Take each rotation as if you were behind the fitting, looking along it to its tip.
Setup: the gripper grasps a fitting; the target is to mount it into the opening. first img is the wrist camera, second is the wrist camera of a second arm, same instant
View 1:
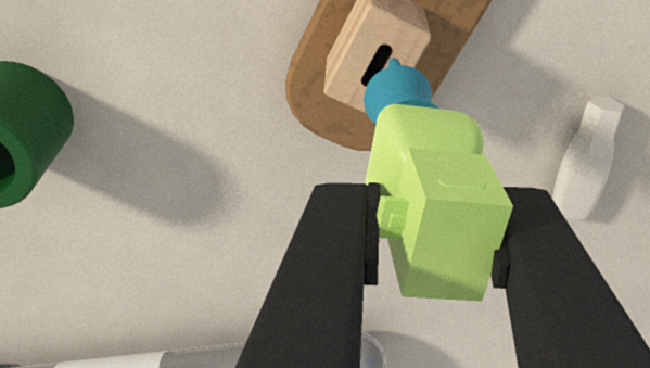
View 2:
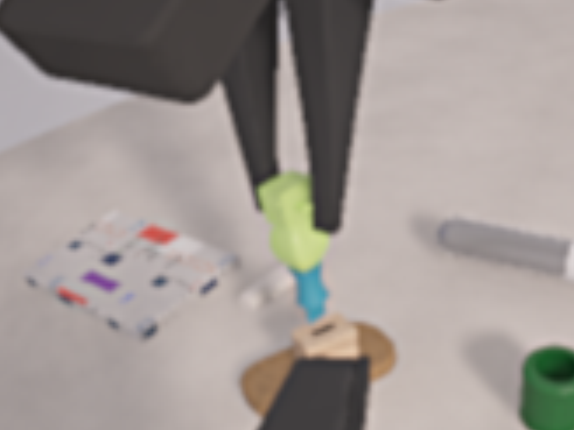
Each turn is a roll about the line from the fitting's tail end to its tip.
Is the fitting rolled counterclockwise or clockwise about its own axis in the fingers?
clockwise
